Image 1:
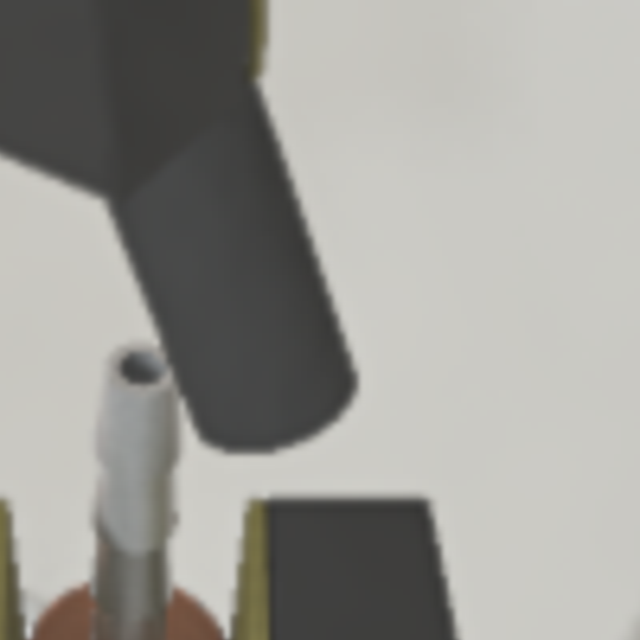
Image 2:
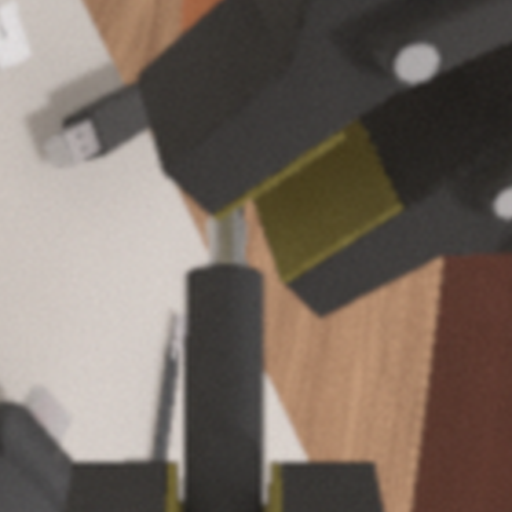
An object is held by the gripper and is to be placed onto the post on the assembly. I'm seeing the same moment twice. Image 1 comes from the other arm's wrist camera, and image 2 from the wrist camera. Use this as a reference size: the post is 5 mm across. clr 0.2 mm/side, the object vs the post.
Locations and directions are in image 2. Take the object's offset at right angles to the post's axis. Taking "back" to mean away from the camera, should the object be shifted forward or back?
back
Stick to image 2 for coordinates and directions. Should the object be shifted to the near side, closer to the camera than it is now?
No
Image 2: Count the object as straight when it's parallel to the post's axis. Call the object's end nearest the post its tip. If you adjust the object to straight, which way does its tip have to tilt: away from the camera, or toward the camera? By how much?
Away from the camera, 26 degrees
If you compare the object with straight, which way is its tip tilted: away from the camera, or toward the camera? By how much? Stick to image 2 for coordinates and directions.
Toward the camera, 26 degrees
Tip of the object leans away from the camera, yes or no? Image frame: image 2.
No
